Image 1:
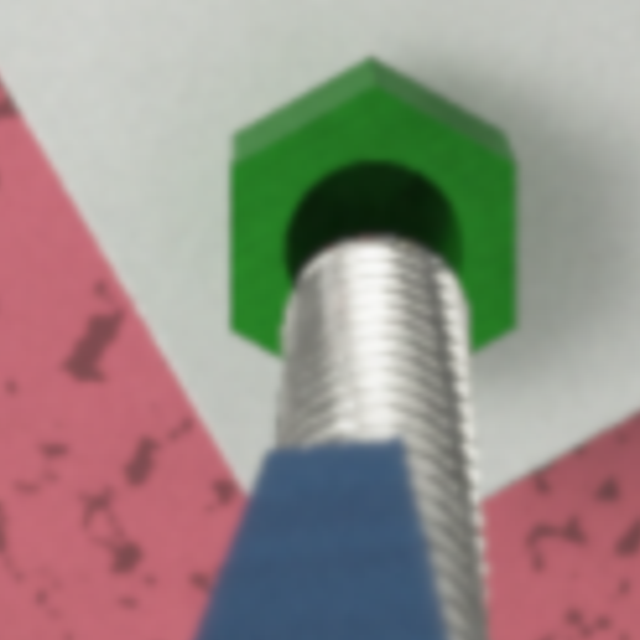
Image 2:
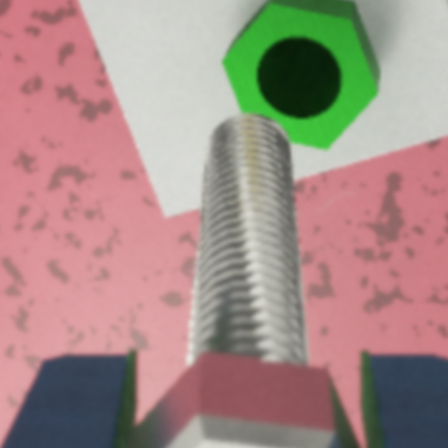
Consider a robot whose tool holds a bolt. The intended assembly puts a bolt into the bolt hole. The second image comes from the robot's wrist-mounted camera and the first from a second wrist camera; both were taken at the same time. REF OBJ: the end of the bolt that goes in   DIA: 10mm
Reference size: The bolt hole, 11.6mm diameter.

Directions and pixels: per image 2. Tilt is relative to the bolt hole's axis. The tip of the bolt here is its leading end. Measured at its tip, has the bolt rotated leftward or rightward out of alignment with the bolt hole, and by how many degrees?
Leftward, 9.9°
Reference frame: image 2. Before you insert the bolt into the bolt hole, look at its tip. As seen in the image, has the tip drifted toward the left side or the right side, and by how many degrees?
The left side, 9.9 degrees
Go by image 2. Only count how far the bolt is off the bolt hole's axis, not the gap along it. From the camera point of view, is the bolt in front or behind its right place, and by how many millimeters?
Behind, 1.1 mm
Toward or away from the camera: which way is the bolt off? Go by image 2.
Away from the camera
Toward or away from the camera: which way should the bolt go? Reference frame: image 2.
Toward the camera
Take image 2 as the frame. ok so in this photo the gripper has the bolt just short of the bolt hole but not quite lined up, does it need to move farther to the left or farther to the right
farther to the right
